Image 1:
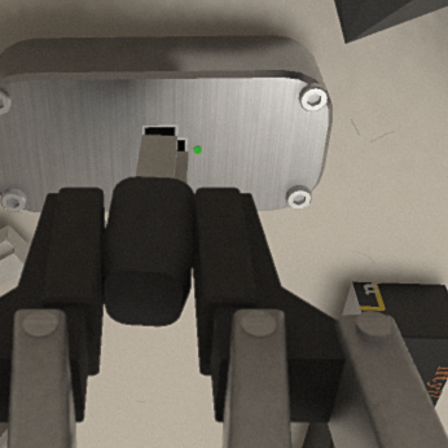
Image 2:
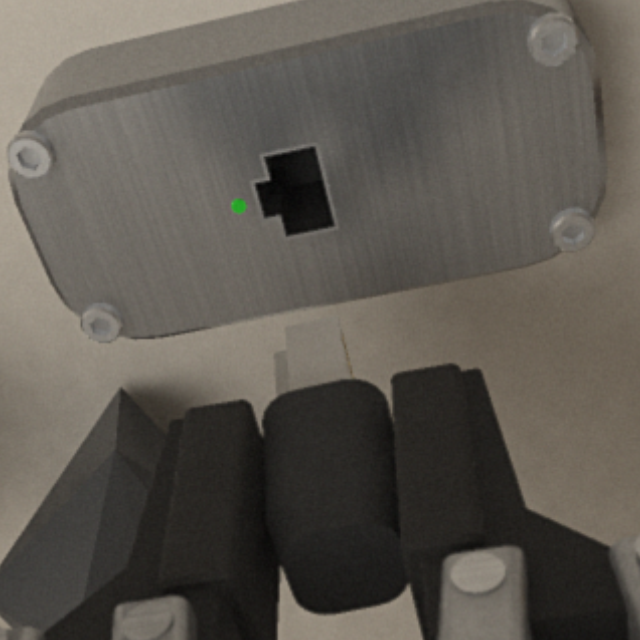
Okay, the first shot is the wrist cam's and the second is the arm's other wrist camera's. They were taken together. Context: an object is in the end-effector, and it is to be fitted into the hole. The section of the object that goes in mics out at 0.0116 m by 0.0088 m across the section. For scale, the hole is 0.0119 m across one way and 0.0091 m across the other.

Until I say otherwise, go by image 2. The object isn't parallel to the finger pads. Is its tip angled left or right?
Left

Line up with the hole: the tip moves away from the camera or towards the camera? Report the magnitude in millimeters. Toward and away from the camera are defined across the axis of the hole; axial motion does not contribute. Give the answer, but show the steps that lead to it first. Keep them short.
Image 2: tip at [321, 358], hole at [300, 192]
Image 1: tip at [159, 160], hole at [160, 149]
Let g be the gap along the axis, d the offset away from image 2's camera, and s the offset to the right in image 2
s ≈ 3.4 mm
In image 2 it looks 19.9 mm out along the axis: 0.45 g + 0.89 d - 0.02 s = 19.9
In image 1 it looks 2.1 mm out along the axis: 0.54 g - 0.81 d - 0.23 s = 2.1
Solving: g = 22.2 mm, d = 11.2 mm
Final answer: 11.2 mm towards

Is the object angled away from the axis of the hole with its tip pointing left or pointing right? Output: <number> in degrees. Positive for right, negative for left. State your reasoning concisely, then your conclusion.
Tip at [321, 358]
30 mm back along its center line: [340, 517]
If it were straight, that would be at [318, 521]
The difference has a component of 21.2 px right
At about 9.57 px/mm, that's 21.2 / 9.57 = 2.2 mm
Its rear end leans asin(2.2 / 30) = 4° that way, so its tip points left
Final answer: -4

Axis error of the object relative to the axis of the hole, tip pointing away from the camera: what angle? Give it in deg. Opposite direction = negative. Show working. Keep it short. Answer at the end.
If it were straight, the object would be seen about 34° from end-on
It's seen about 34° from end-on
Its rear end leans 34 - 34 = 0°
Final answer: 0
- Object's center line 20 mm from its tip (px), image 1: [151, 226]
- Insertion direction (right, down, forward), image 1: [0.00, -0.65, 0.76]
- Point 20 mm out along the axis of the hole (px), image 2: [296, 269]
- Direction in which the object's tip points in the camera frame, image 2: [-0.07, -0.64, 0.77]
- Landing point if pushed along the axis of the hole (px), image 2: [322, 268]
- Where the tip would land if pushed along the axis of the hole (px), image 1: [158, 103]

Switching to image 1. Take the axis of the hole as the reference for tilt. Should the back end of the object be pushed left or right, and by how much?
Right, 4°

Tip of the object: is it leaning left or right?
Right.
